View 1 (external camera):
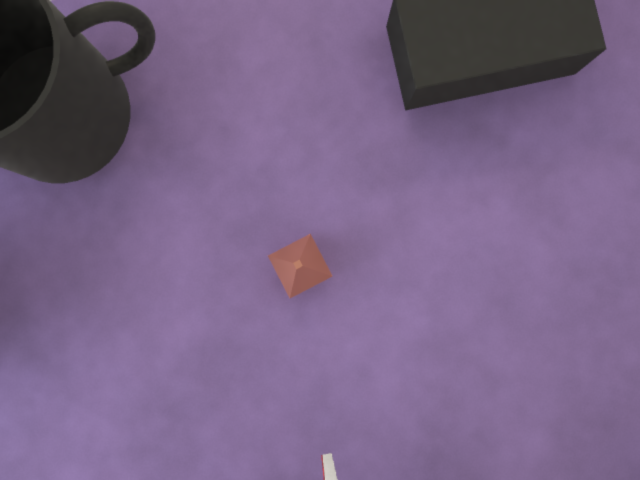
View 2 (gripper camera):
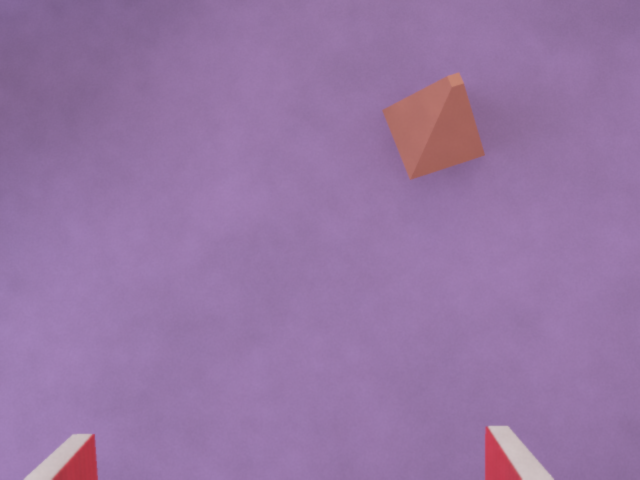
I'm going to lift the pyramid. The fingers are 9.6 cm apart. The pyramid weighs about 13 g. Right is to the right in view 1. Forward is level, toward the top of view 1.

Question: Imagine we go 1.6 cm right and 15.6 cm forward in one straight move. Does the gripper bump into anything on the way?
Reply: No.
